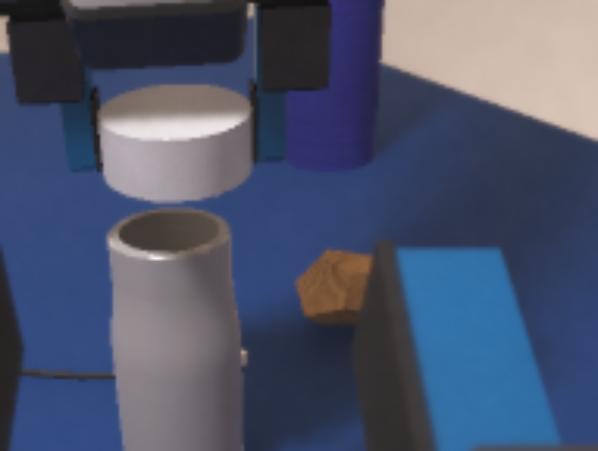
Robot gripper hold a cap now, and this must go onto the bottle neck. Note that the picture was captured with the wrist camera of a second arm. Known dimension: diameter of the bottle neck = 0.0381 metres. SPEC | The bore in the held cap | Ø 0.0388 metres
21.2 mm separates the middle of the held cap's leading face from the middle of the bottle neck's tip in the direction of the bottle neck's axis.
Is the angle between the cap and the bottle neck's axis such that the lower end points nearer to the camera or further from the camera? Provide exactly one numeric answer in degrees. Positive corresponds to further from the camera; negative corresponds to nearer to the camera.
4

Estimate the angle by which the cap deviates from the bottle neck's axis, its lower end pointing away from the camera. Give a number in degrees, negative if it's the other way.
4

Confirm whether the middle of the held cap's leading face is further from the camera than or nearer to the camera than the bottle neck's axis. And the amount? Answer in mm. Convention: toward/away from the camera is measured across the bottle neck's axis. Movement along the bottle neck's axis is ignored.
Can't tell exactly from this view: somewhere between 12.0 mm nearer and 1.0 mm nearer. I'd look again from closer, or from another side.
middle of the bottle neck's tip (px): (168, 230)
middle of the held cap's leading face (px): (177, 169)
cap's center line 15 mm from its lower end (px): (175, 119)
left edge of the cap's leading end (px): (104, 174)
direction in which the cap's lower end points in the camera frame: [0.05, 0.80, 0.59]
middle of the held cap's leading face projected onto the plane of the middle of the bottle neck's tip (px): (181, 236)
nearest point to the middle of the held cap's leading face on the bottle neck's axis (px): (164, 164)
